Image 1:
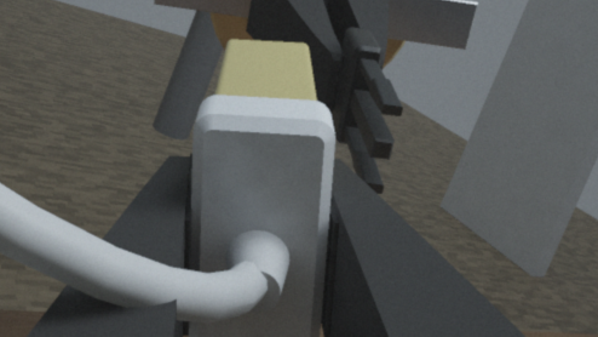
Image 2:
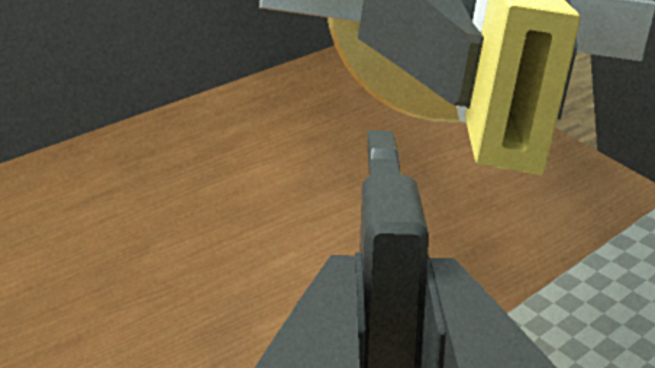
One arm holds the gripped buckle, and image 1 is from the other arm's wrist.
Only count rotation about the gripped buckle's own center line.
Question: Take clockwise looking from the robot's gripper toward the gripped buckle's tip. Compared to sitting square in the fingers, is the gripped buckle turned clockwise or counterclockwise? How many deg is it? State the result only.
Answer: 0 degrees
